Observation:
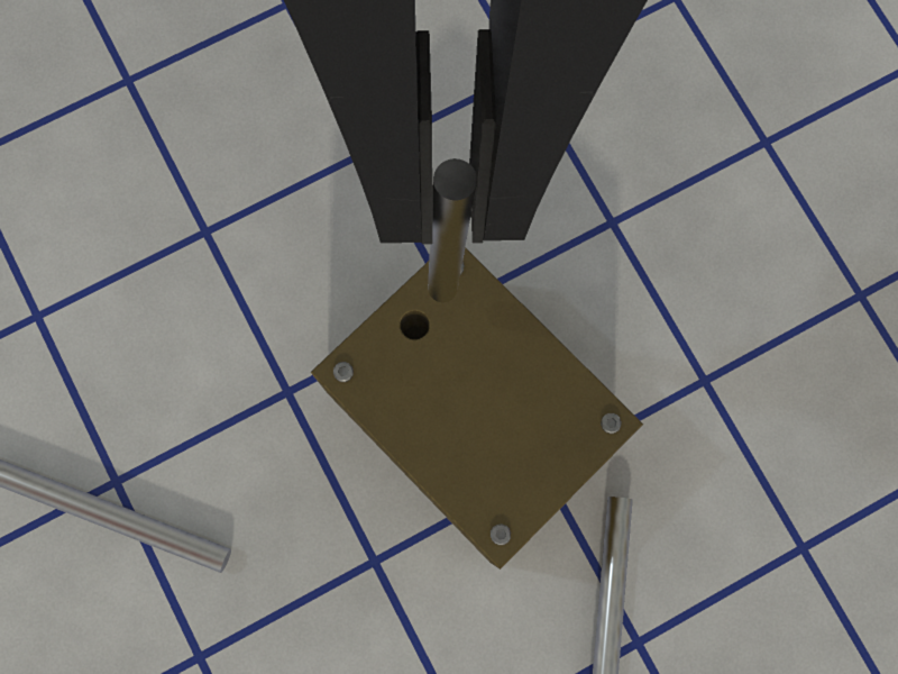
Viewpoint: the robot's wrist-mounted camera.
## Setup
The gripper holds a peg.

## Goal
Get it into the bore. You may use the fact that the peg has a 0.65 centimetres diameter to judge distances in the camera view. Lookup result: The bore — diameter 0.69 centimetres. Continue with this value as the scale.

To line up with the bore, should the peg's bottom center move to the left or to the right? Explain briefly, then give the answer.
Bottom at (442, 287), bore at (414, 325)
Gap along the axis ≈ 18.1 mm
Pushed straight in, it lands at (441, 305)
Its miss has a component of 27.0 px to the right
Scale that way ≈ 4.27 px/mm
Offset = 27.0 / 4.27 = 6.3 mm
Answer: Left
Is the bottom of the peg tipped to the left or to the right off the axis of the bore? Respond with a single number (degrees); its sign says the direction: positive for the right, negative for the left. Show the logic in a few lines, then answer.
Bottom at (442, 287)
50 mm back along its center line: (450, 220)
If it were straight, that would be at (446, 219)
The difference has a component of 4.3 px to the right
At about 5.94 px/mm, that's 4.3 / 5.94 = 0.7 mm
Its tail end leans asin(0.7 / 50) = 1° that way, so its bottom points to the left
Answer: -1
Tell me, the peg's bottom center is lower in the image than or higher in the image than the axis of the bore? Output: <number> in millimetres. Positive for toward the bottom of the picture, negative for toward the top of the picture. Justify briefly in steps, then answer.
Bottom at (442, 287), bore at (414, 325)
Gap along the axis ≈ 18.1 mm
Pushed straight in, it lands at (441, 305)
Its miss has a component of 19.4 px toward the top of the picture
Scale that way ≈ 4.18 px/mm
Offset = 19.4 / 4.18 = 4.6 mm
Answer: -4.6
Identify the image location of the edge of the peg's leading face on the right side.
(457, 288)
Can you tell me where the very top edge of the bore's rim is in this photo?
(414, 310)
